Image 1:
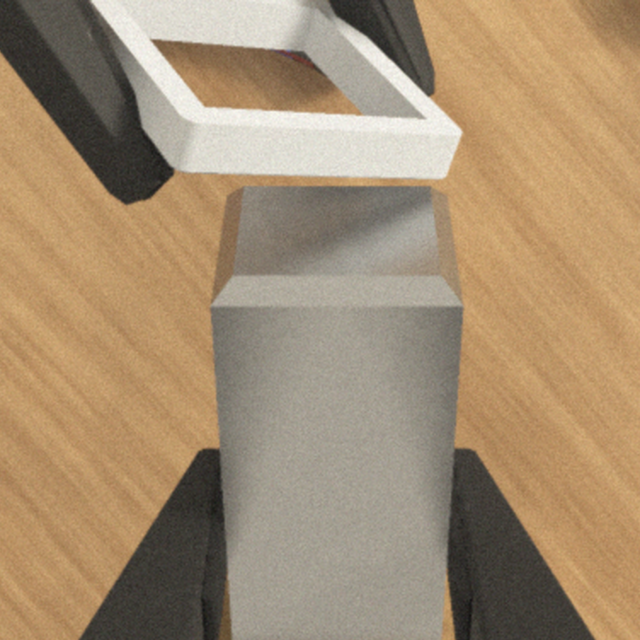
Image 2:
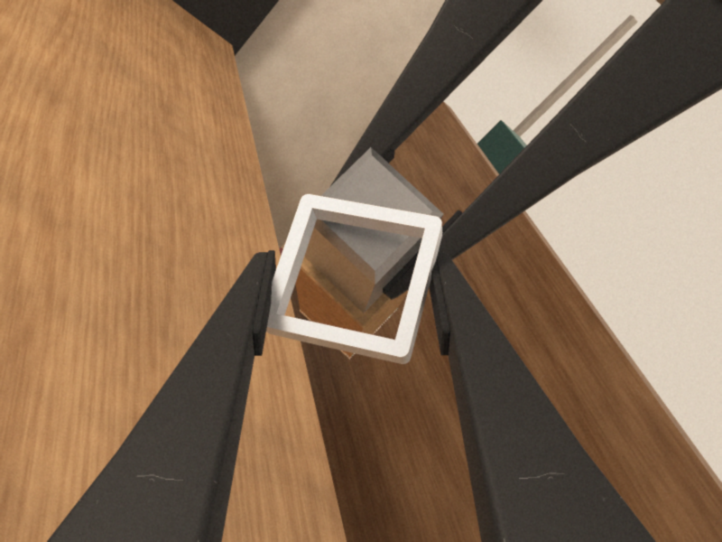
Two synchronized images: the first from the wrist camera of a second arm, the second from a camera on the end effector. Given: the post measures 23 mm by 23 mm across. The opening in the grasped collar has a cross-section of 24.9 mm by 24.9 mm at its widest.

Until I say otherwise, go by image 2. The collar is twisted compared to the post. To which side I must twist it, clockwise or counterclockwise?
Clockwise

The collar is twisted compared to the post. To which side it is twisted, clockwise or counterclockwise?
Counterclockwise

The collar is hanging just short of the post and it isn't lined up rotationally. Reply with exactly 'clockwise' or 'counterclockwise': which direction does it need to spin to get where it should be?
clockwise

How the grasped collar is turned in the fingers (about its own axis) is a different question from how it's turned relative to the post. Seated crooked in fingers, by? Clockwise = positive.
+16°

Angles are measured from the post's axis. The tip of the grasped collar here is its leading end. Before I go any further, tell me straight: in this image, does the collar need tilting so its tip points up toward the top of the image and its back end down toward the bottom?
Yes

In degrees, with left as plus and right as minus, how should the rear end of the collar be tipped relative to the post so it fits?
-11°

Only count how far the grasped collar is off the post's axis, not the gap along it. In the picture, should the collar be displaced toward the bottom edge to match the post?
No

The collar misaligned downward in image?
Yes

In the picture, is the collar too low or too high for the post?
It's too low in the picture.

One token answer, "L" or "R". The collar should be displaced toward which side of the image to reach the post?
R

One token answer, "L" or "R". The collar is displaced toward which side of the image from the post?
L
